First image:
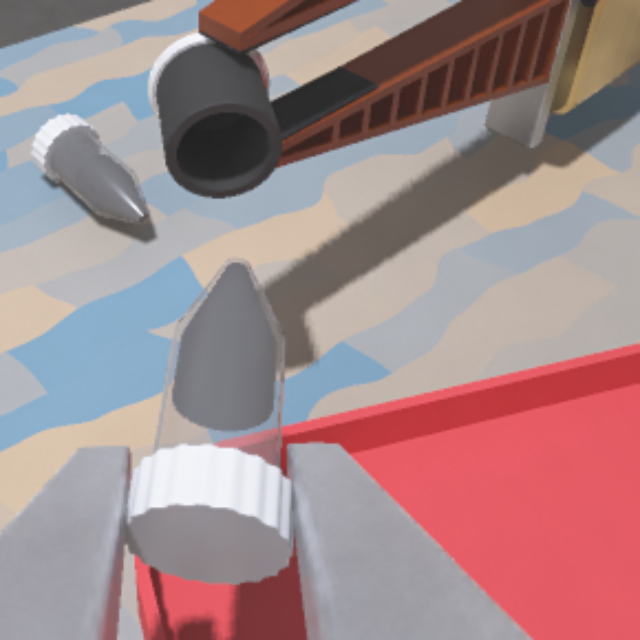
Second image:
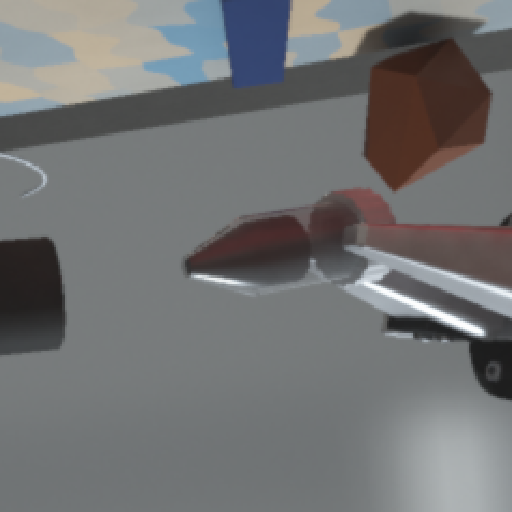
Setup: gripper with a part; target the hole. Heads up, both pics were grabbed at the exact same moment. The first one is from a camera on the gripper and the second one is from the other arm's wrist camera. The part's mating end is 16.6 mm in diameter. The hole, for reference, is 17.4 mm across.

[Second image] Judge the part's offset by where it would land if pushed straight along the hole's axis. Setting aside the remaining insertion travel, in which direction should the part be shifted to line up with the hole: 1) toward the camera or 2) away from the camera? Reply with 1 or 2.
1

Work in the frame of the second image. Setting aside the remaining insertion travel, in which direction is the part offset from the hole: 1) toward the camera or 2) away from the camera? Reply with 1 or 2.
2

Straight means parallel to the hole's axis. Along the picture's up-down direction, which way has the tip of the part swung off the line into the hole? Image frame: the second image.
Downward

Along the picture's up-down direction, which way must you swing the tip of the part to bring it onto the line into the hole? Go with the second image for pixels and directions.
Upward

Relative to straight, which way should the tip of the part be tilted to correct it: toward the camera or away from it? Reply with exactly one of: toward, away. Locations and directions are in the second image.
away

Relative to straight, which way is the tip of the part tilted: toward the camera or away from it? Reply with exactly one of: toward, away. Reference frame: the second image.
toward
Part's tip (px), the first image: [237, 266]
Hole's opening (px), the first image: [224, 152]
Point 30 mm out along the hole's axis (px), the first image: [250, 264]
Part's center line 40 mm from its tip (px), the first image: [211, 500]
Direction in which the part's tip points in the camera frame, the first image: [0.12, -0.68, 0.72]
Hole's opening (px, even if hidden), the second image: [54, 292]
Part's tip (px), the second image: [186, 267]
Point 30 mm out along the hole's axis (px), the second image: [202, 278]
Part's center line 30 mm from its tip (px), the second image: [306, 245]
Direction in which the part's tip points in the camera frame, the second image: [-0.89, 0.17, -0.43]
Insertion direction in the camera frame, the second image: [-0.97, 0.10, -0.22]
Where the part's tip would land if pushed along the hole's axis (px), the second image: [51, 279]
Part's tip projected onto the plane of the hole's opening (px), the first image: [215, 164]

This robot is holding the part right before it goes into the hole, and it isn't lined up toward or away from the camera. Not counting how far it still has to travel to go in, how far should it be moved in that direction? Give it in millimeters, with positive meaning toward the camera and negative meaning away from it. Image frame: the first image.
+2.2 mm

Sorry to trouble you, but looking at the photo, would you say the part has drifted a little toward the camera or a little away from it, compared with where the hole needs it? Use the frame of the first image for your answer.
away
